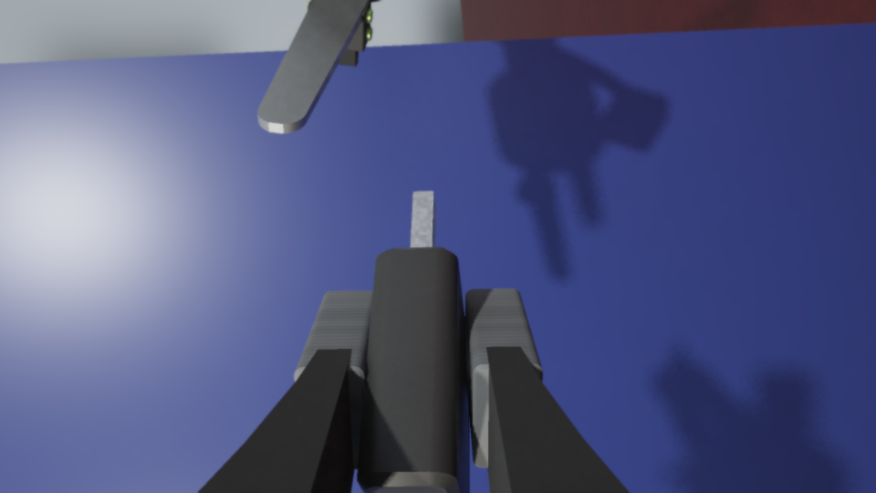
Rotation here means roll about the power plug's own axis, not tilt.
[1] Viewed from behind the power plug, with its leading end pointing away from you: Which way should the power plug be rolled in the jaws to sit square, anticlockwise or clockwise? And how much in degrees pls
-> 4 degrees clockwise
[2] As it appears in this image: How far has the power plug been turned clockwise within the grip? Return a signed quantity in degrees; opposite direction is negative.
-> -4
